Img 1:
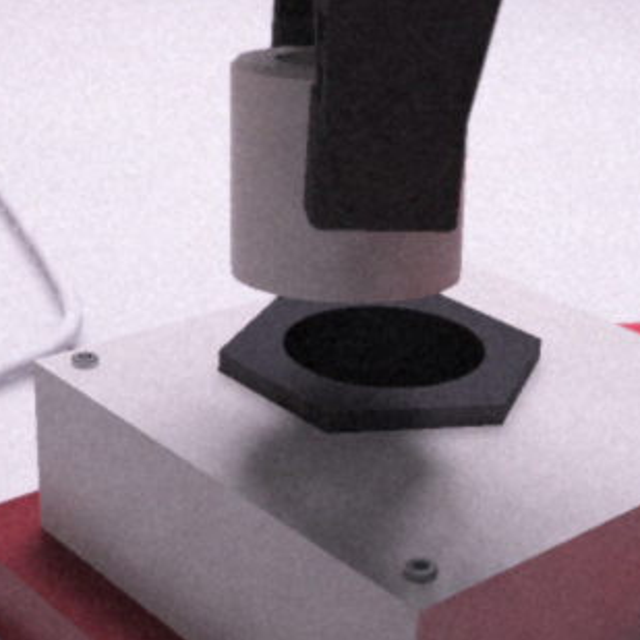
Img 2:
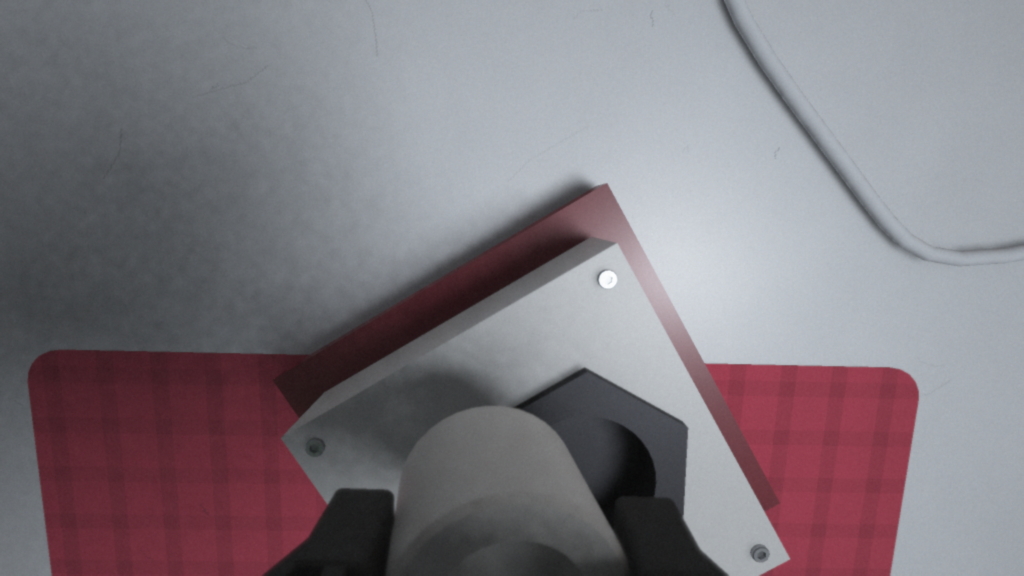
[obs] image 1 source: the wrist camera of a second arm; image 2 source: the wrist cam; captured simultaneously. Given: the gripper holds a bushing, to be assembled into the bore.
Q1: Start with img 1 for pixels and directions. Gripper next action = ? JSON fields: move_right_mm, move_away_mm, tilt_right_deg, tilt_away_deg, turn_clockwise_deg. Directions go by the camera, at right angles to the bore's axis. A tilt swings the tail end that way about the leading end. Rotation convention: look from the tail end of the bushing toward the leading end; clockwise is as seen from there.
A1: {"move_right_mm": 6.0, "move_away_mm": 22.4, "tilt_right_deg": 2, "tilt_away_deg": -6, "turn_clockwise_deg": 0}
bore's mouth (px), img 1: (384, 344)
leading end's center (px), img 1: (346, 271)
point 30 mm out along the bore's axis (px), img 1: (395, 155)
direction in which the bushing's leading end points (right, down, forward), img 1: [-0.04, 0.95, 0.30]
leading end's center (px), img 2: (488, 490)
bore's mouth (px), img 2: (585, 484)
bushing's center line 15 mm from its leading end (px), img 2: (499, 545)
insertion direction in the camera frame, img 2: [-0.02, -0.16, 0.99]
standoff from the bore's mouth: 20.3 mm
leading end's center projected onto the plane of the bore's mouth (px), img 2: (490, 438)
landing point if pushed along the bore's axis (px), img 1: (339, 407)

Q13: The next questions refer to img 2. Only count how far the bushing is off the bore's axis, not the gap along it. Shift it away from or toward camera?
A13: Away

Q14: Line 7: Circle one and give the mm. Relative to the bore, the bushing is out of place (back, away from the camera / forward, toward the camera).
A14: Forward, toward the camera, 13.9 mm

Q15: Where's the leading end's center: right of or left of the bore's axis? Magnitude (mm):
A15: 18.5 mm left

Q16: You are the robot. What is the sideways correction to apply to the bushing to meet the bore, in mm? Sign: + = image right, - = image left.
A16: +18.5 mm
